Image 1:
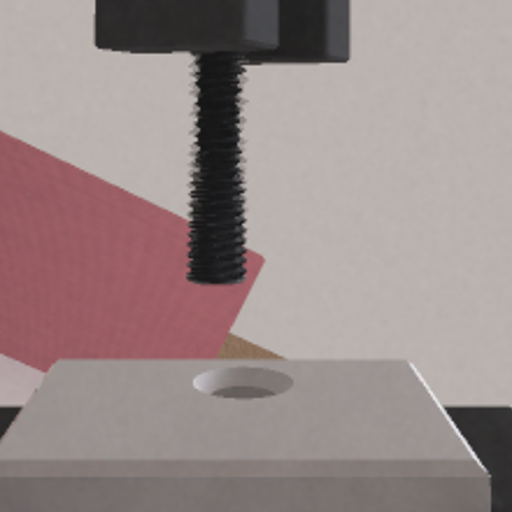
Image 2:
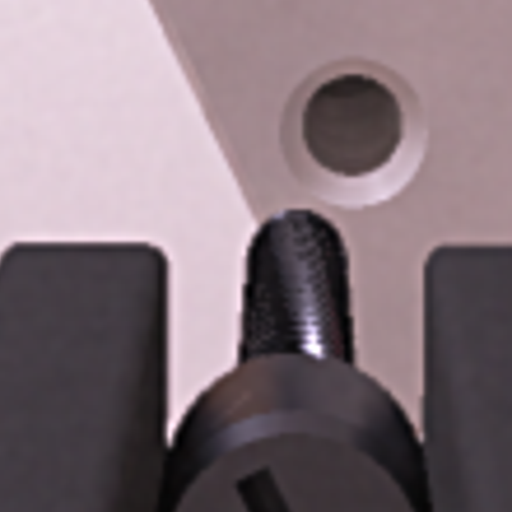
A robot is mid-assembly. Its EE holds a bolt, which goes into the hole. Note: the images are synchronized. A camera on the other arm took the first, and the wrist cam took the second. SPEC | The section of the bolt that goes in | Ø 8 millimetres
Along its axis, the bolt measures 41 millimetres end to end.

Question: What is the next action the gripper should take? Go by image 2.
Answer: Move the bolt 5 mm right and 6 mm closer to the camera. Then slide it straight in.
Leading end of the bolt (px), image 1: x=216, y=280
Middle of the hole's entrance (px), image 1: x=243, y=381
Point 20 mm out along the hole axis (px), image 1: x=243, y=213
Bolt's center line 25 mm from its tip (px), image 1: x=218, y=84
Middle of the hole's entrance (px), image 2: x=353, y=132
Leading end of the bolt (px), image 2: x=297, y=258
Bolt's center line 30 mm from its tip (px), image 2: x=295, y=458
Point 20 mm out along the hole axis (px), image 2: x=366, y=223
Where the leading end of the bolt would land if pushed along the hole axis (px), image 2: x=295, y=207
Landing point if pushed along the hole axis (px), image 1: x=216, y=364
